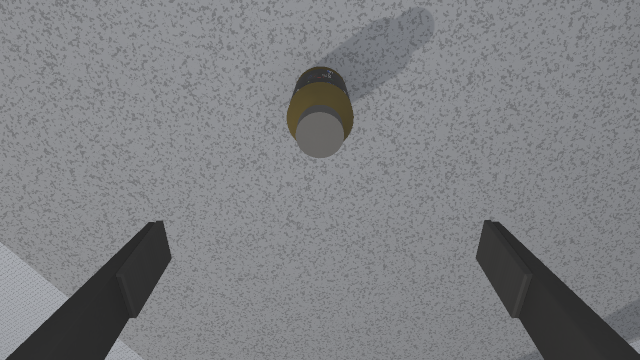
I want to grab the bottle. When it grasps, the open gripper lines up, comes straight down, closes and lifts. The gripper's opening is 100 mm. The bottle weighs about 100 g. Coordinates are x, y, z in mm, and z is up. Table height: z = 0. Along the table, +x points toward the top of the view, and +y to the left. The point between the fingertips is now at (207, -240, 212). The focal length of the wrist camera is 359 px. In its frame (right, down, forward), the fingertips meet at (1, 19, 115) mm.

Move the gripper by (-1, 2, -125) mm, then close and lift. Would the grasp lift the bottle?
Yes.

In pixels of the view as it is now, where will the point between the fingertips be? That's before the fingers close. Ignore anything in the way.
(319, 124)
